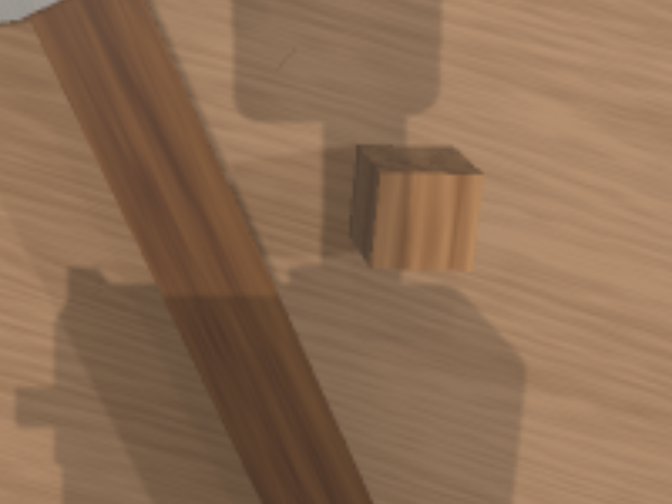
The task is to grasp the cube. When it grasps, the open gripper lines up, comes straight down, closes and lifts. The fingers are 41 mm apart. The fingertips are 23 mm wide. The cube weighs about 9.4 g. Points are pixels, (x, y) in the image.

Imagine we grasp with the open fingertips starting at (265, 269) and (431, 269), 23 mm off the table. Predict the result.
A finger hits the cube on the way in.
